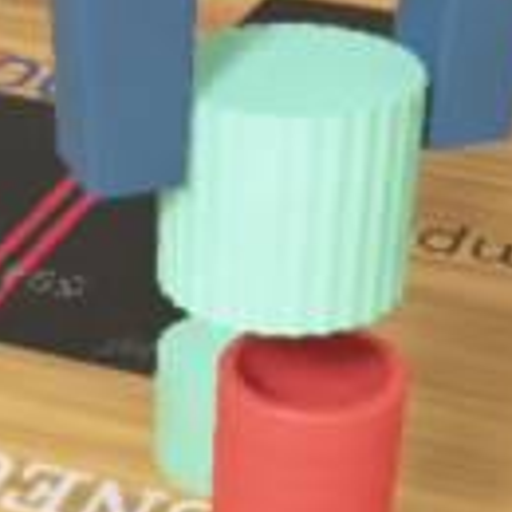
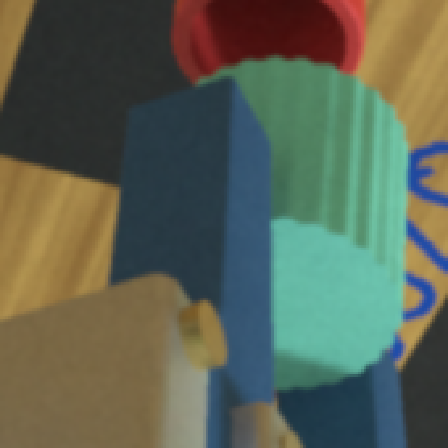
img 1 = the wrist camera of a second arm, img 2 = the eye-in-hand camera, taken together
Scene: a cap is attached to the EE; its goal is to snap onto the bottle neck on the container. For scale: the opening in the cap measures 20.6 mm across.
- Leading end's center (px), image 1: (281, 277)
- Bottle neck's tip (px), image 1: (312, 365)
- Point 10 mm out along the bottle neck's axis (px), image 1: (320, 280)
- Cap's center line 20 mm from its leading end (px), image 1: (293, 81)
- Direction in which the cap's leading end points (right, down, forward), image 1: [0.00, 0.80, 0.60]
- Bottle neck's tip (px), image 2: (268, 44)
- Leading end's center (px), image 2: (286, 148)
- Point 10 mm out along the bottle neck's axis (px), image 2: (264, 109)
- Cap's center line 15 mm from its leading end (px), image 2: (275, 258)
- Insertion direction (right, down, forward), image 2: [0.03, -0.70, 0.71]
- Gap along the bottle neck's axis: 11.4 mm
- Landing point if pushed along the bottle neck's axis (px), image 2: (290, 74)
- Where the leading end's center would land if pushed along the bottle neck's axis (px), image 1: (274, 375)

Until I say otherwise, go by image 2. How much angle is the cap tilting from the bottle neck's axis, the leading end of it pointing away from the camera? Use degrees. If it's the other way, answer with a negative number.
-1

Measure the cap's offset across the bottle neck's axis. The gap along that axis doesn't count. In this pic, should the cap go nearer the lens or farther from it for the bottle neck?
Nearer

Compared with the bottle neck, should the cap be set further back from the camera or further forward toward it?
Further forward

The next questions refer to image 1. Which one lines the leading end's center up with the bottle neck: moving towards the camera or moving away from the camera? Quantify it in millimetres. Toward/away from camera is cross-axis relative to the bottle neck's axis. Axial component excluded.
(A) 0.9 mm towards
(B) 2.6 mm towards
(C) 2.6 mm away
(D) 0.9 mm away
C

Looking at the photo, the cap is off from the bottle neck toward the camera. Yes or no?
Yes
